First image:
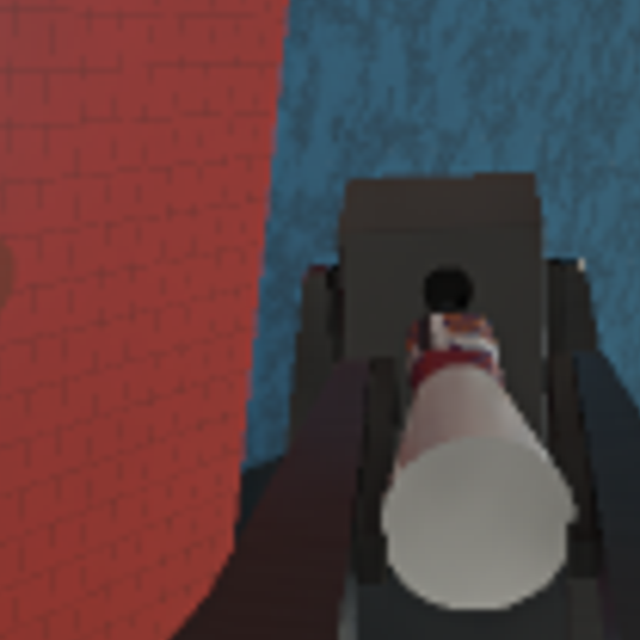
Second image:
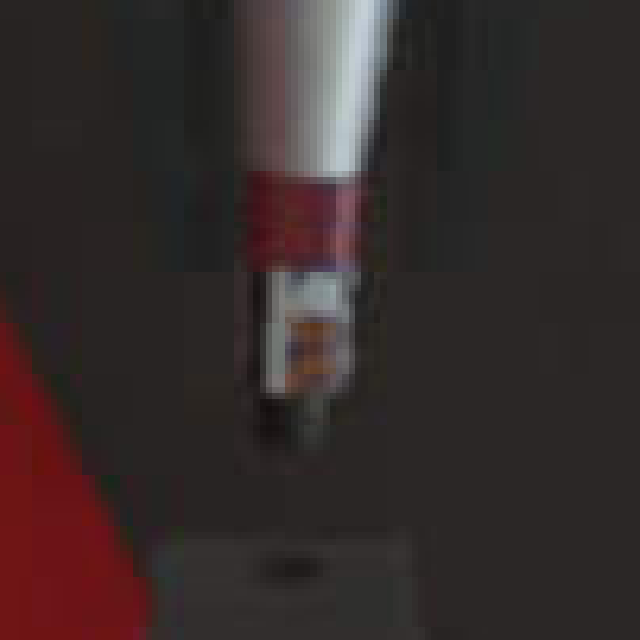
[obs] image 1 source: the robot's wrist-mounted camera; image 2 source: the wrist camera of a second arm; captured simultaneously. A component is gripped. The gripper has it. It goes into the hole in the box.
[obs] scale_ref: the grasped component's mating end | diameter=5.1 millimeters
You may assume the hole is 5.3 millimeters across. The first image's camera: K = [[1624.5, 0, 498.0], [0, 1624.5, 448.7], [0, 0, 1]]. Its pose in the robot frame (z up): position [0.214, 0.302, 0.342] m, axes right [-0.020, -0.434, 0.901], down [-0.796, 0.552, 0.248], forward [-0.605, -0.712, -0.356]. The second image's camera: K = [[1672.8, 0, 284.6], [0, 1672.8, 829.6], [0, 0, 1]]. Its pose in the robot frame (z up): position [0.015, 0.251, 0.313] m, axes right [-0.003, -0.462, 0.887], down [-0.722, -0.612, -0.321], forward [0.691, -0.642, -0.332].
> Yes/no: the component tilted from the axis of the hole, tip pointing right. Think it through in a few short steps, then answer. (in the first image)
Tip at (447, 329)
30 mm back along its center line: (467, 457)
If it were straight, that would be at (445, 457)
The difference has a component of 22.4 px right
At about 12.55 px/mm, that's 22.4 / 12.55 = 1.8 mm
Its tail end leans asin(1.8 / 30) = 3° that way, so its tip points left
=> No
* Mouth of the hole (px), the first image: (448, 291)
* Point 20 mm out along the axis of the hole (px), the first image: (446, 361)
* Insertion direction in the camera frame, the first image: [-0.02, -0.41, 0.91]
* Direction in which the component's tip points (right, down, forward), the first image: [-0.08, -0.41, 0.91]
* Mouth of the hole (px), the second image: (287, 568)
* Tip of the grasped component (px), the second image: (287, 437)
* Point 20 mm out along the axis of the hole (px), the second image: (286, 325)
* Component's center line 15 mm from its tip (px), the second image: (298, 241)
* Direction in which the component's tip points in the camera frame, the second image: [-0.06, 0.83, 0.55]
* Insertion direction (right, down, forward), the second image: [0.00, 0.84, 0.55]
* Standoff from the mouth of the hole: 11.2 mm
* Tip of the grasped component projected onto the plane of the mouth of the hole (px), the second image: (287, 568)
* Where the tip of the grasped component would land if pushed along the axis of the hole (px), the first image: (448, 291)
